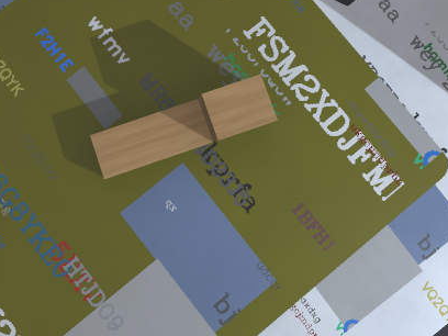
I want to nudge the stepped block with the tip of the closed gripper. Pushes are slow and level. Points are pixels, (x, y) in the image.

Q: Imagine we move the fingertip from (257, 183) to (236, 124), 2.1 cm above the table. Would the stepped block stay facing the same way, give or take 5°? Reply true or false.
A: false
